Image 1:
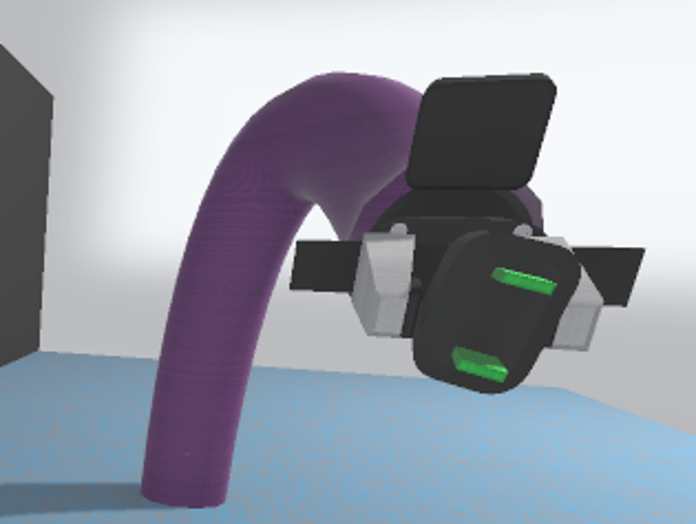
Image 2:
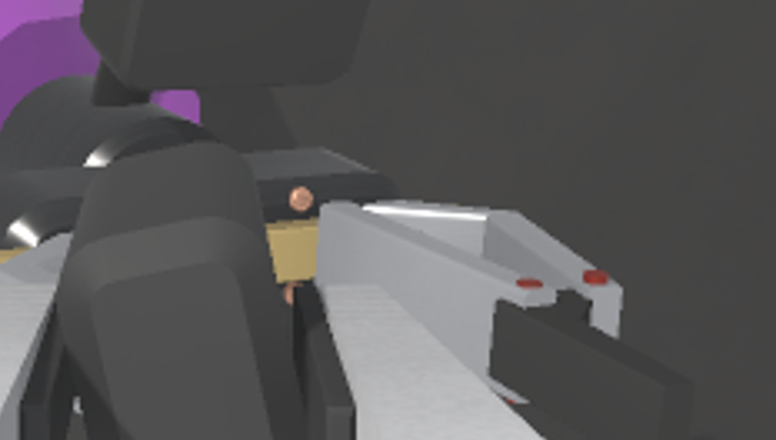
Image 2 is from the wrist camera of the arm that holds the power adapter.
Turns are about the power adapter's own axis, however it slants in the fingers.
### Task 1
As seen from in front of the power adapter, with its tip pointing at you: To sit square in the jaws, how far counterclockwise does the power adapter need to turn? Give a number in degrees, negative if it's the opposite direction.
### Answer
13

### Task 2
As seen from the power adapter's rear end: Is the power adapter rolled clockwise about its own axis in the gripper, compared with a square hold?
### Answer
No

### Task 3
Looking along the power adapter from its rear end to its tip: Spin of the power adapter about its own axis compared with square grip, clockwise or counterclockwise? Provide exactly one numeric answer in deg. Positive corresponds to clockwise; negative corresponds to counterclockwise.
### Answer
-13

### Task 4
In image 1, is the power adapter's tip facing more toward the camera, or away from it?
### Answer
Toward
